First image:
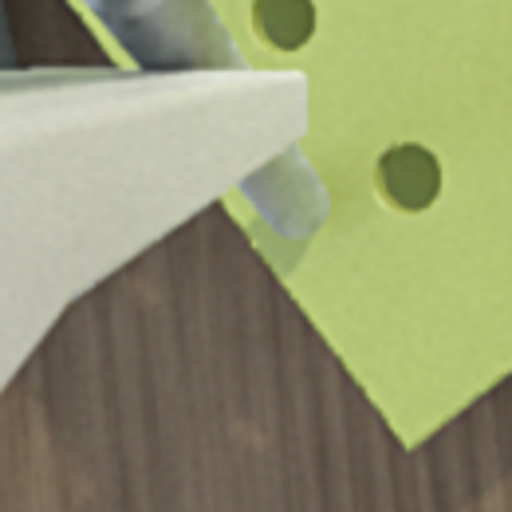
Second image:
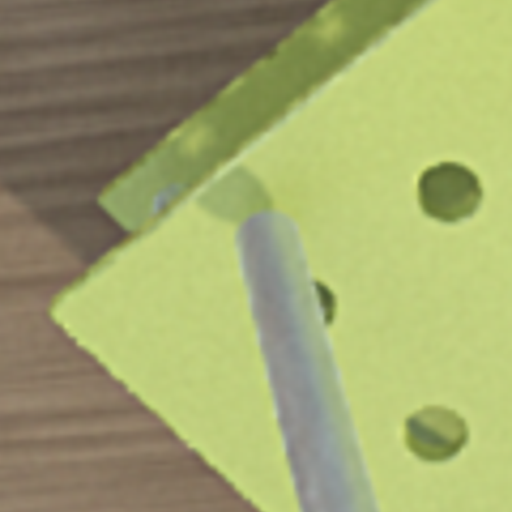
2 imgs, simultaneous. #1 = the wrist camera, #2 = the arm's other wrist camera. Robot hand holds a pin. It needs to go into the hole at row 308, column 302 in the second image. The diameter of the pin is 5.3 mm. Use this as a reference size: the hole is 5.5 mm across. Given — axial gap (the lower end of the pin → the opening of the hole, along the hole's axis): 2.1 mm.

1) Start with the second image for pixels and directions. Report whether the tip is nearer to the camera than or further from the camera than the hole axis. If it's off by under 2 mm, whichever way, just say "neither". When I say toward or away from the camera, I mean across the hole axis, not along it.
nearer
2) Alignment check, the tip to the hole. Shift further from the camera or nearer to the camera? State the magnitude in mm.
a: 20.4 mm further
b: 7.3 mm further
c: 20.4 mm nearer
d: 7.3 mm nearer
b
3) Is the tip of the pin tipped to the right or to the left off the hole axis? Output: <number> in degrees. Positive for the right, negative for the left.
-20
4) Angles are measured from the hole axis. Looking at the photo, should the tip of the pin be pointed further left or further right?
It should be pointed further right.
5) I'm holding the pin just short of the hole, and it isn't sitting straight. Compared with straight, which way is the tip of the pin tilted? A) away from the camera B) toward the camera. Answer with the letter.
B
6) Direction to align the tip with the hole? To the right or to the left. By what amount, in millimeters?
4.7 mm right
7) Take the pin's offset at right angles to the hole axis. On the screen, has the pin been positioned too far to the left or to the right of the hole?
It has been positioned too far to the left.
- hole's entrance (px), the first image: (406, 178)
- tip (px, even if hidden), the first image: (298, 207)
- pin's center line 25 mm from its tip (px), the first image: (245, 135)
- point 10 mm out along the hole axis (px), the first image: (369, 190)
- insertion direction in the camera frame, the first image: [0.24, 0.00, 0.97]
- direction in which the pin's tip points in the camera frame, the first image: [0.05, 0.29, 0.95]
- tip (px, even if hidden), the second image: (264, 232)
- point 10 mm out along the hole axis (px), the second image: (286, 373)
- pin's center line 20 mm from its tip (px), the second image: (309, 397)
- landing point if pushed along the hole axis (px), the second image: (268, 219)
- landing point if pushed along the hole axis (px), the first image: (306, 205)
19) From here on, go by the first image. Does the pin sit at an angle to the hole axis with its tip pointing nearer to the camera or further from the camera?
further
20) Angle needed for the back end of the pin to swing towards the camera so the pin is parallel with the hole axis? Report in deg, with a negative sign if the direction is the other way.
-16
